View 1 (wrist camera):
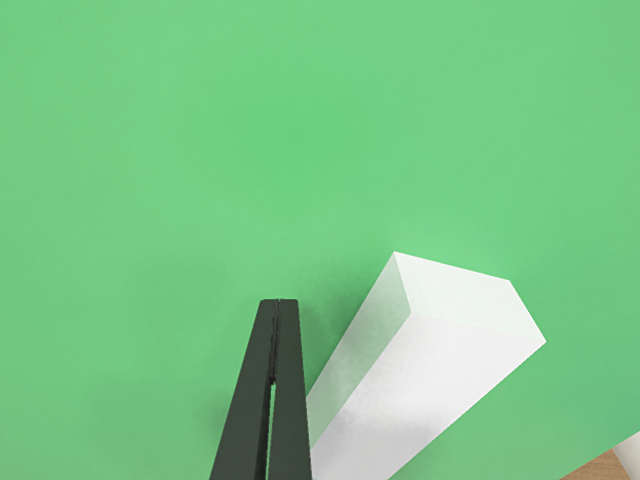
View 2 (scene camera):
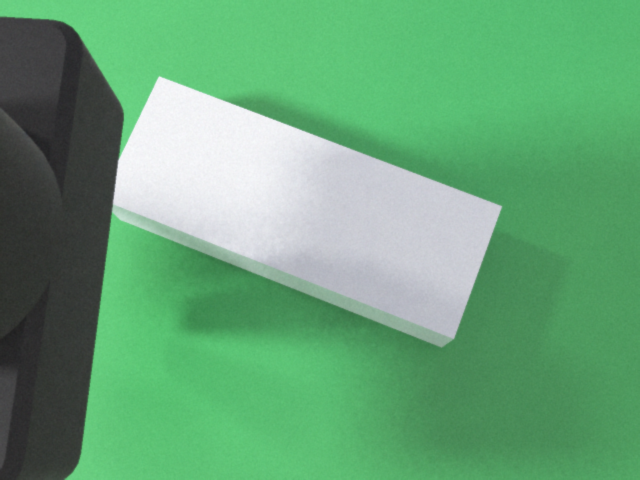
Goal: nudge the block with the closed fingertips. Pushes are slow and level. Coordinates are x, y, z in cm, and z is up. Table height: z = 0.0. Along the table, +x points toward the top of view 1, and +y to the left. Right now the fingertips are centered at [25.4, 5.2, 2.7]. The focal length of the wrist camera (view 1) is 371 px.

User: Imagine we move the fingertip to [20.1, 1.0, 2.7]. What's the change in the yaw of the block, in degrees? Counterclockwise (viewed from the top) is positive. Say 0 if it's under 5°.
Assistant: -13

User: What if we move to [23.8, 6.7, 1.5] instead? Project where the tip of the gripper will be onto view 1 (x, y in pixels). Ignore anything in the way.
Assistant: [246, 308]

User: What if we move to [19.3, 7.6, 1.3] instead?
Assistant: [239, 368]

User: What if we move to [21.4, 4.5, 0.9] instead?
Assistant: [306, 332]
